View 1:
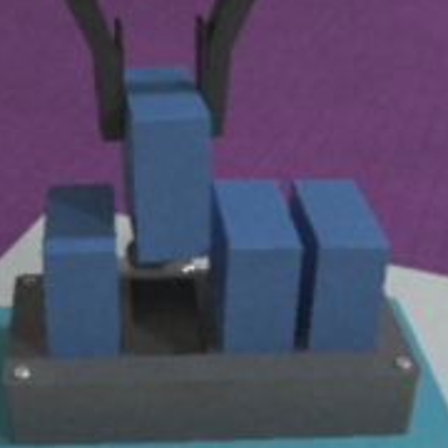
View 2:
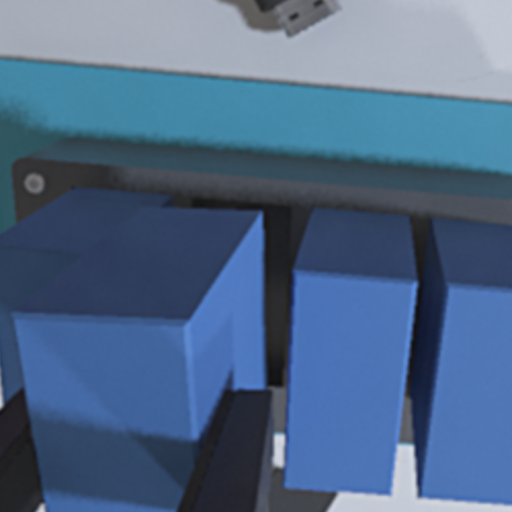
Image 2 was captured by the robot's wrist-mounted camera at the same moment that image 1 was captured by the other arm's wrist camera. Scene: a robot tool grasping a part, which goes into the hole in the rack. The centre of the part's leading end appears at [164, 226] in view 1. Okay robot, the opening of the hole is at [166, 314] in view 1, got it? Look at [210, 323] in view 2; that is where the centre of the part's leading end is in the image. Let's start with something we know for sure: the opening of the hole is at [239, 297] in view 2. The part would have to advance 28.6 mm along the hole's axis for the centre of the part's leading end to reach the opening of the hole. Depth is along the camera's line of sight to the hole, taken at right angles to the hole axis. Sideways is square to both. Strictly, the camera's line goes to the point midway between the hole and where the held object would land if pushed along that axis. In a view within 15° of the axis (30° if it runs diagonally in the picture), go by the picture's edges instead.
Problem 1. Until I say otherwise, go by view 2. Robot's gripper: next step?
Twist the part 3 deg clockwise, as seen from its rear end. Move the part 3.1 mm to the right and 6.6 mm further from the camera. Then guide it straight in.
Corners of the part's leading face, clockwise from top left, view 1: [125, 198], [185, 193], [208, 257], [140, 263]
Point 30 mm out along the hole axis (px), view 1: [167, 232]
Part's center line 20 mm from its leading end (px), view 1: [162, 168]
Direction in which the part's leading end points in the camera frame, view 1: [0.07, 0.78, 0.63]
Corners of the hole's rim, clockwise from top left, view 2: [191, 197], [292, 205], [283, 388], [192, 380]
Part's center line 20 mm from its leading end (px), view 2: [178, 377]
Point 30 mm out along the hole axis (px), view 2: [209, 360]
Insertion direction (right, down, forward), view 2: [0.02, -0.34, 0.94]
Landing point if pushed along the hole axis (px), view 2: [239, 268]
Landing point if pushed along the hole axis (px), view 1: [163, 302]
